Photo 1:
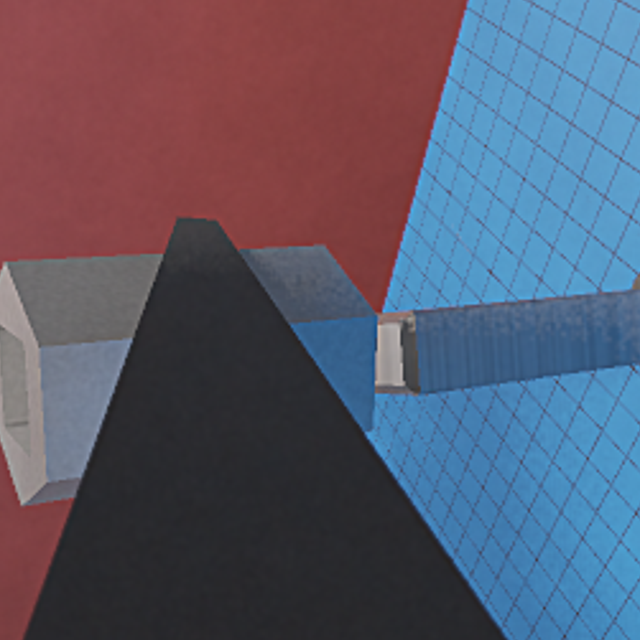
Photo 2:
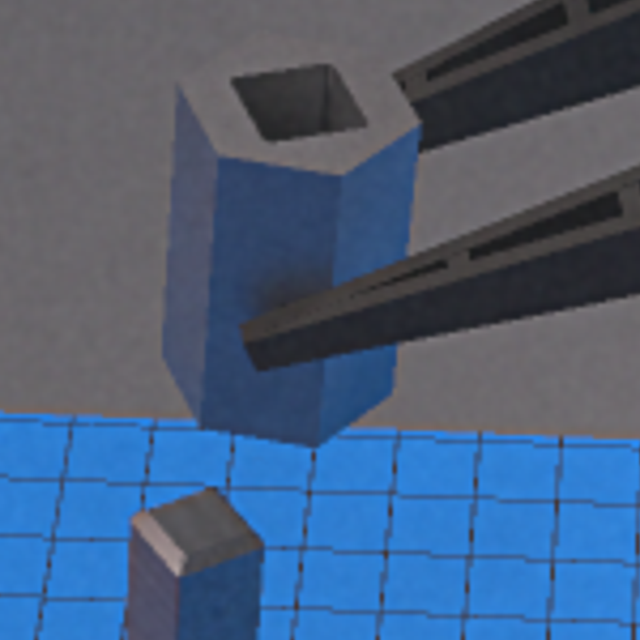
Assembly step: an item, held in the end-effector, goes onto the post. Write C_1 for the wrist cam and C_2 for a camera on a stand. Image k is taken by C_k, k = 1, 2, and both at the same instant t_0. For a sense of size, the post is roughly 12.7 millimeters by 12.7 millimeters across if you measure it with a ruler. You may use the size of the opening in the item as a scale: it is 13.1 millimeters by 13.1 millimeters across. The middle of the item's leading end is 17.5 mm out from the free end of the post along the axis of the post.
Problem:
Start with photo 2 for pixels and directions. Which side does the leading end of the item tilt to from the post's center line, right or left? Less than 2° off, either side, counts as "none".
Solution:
none
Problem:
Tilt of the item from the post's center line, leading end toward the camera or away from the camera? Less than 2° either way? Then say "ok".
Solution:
ok
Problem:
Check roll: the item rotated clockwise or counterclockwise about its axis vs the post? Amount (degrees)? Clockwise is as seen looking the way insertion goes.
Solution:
Clockwise, 12°
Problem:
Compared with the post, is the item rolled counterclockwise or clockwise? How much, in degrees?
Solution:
Clockwise, 12°
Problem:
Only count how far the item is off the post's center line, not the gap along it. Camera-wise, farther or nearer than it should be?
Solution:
Farther
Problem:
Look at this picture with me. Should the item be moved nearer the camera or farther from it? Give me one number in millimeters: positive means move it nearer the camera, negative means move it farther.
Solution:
+7.9 mm
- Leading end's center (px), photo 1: x=323, y=353
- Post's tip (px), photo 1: x=383, y=354
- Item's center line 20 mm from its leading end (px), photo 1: x=185, y=369
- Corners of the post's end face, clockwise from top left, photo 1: x=362, y=321, x=401, y=319, x=406, y=389, x=367, y=387
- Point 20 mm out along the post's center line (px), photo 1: x=268, y=368
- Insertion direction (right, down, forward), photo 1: [0.90, -0.12, 0.43]
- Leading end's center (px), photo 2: x=276, y=376
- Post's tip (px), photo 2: x=197, y=521
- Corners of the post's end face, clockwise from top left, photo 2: x=139, y=509, x=212, y=483, x=256, y=533, x=182, y=559
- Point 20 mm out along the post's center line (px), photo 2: x=204, y=397
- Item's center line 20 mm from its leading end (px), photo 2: x=287, y=247
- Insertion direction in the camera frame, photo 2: [-0.09, 0.71, 0.70]
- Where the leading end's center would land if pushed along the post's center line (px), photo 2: x=269, y=483
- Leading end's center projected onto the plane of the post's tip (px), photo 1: x=429, y=341
